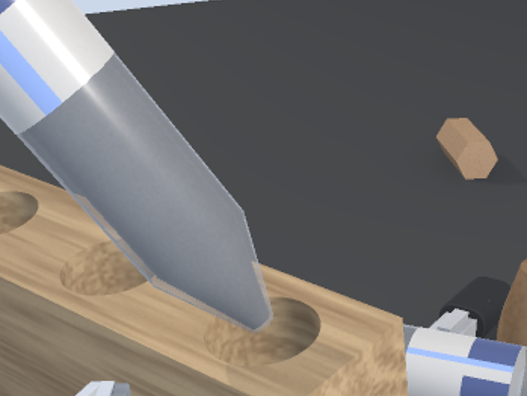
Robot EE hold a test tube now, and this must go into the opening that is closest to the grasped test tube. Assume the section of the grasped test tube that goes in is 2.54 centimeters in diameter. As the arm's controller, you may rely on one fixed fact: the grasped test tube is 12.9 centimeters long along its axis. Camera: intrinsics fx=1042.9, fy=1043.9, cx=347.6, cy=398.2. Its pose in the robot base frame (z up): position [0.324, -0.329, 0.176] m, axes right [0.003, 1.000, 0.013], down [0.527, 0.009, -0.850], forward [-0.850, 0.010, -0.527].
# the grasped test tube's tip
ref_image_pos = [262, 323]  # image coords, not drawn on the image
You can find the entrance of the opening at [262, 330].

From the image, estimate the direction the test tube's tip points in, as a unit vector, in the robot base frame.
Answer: [-0.02, 0.59, -0.81]
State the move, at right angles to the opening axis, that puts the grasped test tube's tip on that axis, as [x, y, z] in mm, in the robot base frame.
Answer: [0.1, -0.3, 0.0]
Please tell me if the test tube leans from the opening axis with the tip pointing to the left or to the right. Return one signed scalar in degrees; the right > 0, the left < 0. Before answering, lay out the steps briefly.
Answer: Tip at [262, 323]
50 mm back along its center line: [112, 148]
If it were straight, that would be at [224, 114]
The difference has a component of 119.6 px to the left
At about 5.03 px/mm, that's 119.6 / 5.03 = 23.8 mm
Its tail end leans asin(23.8 / 50) = 28° that way, so its tip points to the right
Answer: +28
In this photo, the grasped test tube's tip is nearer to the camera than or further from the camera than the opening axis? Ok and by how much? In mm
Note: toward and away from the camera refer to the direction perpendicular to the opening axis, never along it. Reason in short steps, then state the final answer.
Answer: Tip at [262, 323], opening at [262, 330]
Gap along the axis ≈ 1.7 mm
Pushed straight in, it lands at [263, 329]
Its miss has a component of 0.1 px further from the camera
Scale that way ≈ 2.52 px/mm
Offset = 0.1 / 2.52 = 0.0 mm
Answer: 0.0 mm
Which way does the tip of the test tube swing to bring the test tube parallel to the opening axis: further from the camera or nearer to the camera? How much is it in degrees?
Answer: 11° further
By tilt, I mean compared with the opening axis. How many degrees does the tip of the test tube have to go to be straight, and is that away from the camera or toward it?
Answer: 11°, away from the camera
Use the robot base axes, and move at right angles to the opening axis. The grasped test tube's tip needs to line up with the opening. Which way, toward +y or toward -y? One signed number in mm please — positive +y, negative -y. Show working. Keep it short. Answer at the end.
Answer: Move to the right ≈ -0.3 mm, along [-0.15, 0.98, 0.13]
Move further from the camera ≈ 0.0 mm, along [-0.98, -0.16, 0.11]
y: -0.3 × 0.98 + 0.0 × -0.16 = -0.3 mm
Answer: -0.3
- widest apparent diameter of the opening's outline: 118 px
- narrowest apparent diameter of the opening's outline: 67 px
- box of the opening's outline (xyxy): [204, 297, 320, 366]
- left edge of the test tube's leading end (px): [251, 331]
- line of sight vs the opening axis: 55°
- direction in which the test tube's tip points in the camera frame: [0.58, 0.68, 0.45]
